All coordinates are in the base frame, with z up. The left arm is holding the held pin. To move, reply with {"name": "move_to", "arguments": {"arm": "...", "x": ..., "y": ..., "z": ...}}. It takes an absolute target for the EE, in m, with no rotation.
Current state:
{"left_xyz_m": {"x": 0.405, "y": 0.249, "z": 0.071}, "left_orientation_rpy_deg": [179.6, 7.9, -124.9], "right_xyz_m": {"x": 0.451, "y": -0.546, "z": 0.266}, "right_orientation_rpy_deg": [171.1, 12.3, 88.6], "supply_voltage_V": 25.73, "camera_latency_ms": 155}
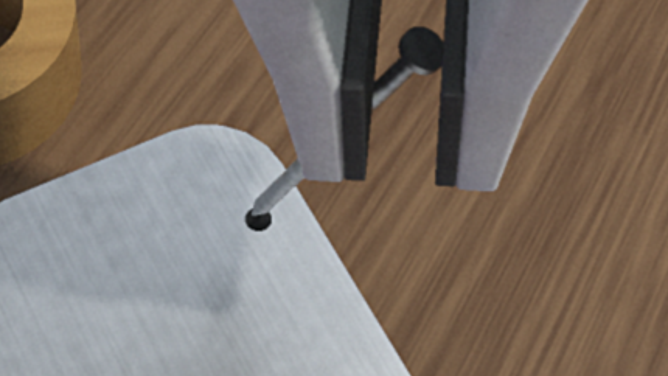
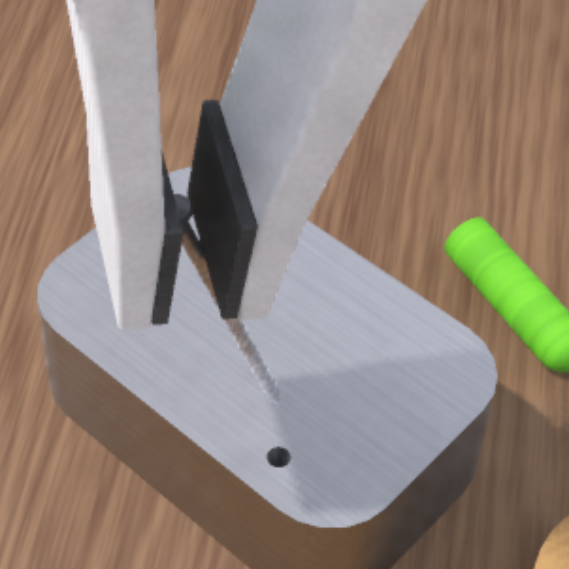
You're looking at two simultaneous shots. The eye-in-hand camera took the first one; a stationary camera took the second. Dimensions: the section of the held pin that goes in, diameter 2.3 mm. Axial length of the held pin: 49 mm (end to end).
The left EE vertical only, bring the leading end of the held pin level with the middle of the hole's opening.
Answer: {"name": "move_to", "arguments": {"arm": "left", "x": 0.405, "y": 0.249, "z": 0.062}}
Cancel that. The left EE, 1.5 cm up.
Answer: {"name": "move_to", "arguments": {"arm": "left", "x": 0.405, "y": 0.249, "z": 0.086}}
